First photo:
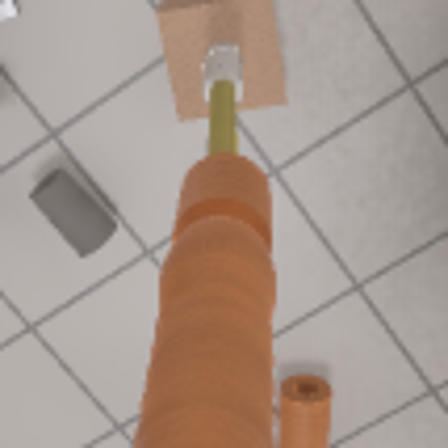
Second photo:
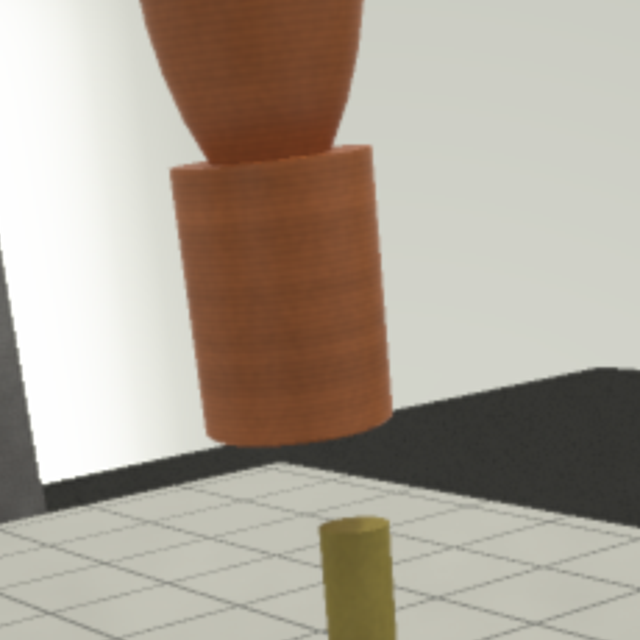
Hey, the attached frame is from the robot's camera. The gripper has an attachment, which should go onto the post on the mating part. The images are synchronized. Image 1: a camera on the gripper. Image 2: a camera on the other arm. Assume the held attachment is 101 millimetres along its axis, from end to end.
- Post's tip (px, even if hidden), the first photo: [222, 196]
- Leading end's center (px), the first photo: [225, 195]
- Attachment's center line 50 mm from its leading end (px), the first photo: [214, 331]
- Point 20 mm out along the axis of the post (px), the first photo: [222, 242]
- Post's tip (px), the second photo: [354, 524]
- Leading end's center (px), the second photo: [299, 424]
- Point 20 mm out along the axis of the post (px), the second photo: [336, 287]
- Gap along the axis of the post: 9.0 mm
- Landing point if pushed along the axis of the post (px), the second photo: [308, 527]
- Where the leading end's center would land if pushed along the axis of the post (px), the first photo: [225, 176]

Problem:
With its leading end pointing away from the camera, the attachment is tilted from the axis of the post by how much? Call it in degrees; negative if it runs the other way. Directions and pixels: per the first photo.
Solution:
1

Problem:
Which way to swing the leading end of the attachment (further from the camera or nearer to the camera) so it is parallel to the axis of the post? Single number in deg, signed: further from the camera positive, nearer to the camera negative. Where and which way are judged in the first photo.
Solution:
-1

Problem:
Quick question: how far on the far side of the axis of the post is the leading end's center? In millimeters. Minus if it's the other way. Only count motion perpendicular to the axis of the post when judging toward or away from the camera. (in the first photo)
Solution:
-4.2

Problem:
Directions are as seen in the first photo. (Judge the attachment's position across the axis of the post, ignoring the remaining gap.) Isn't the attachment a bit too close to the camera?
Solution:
Yes

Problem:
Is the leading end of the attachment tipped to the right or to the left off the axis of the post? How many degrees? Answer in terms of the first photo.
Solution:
Right, 2°

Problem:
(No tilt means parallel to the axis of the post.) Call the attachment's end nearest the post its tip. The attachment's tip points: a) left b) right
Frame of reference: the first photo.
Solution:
b

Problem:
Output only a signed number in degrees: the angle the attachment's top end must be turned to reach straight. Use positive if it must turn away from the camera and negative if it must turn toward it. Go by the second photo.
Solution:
2
